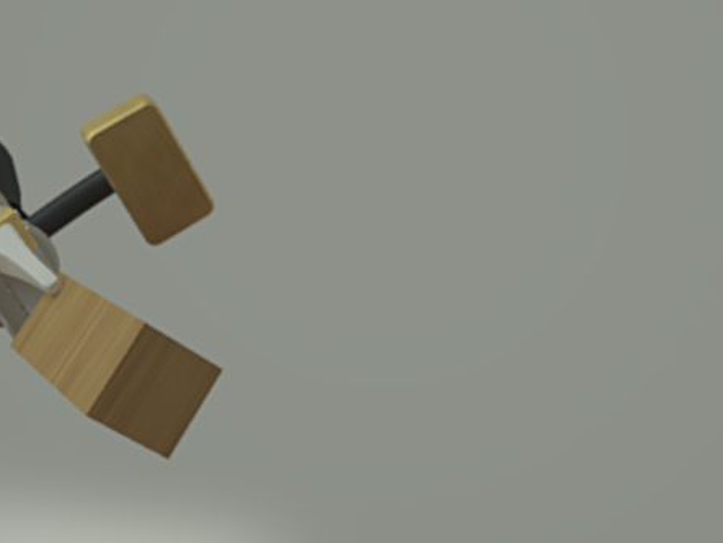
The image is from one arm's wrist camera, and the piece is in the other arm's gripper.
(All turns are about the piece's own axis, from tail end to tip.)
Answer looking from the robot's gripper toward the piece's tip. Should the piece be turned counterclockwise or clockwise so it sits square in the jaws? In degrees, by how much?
22 degrees counterclockwise
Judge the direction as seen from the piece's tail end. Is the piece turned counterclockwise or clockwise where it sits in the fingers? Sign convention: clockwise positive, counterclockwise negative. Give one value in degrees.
22
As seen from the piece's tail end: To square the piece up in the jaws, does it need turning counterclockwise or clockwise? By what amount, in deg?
22 degrees counterclockwise
